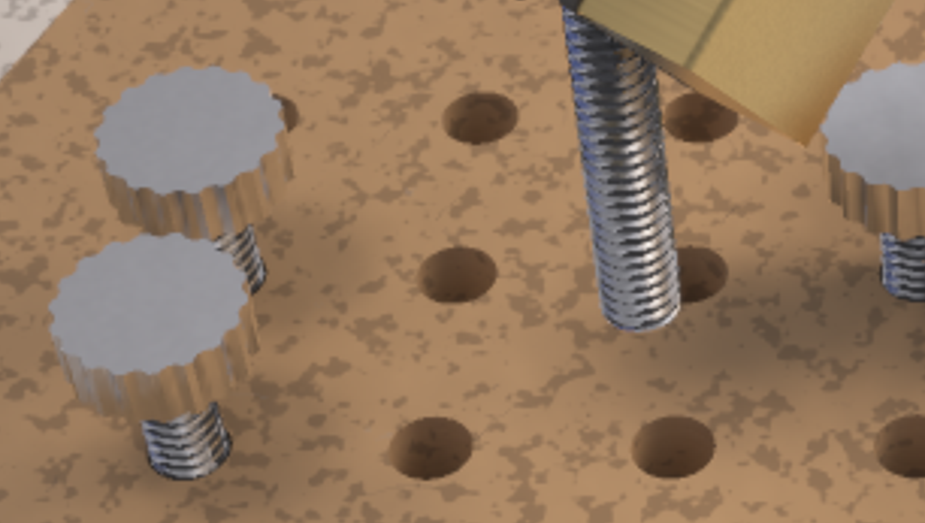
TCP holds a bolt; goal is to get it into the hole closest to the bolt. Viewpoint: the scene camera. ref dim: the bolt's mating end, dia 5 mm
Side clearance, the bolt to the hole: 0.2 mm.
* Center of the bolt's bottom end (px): (641, 307)
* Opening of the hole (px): (673, 447)
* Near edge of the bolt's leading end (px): (644, 335)
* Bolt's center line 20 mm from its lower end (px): (611, 58)
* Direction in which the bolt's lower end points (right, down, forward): [0.02, 0.67, 0.75]
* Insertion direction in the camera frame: [0.02, 0.67, 0.75]
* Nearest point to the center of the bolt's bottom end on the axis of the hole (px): (658, 314)
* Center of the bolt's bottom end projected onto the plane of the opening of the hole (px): (657, 439)
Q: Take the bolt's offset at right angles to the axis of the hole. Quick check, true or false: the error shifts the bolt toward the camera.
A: False
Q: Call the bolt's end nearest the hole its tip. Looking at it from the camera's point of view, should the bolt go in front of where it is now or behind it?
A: front
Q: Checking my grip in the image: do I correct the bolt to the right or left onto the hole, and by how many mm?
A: Right, 1 mm
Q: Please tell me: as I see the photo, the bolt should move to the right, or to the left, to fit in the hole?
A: To the right
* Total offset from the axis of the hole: 1 mm
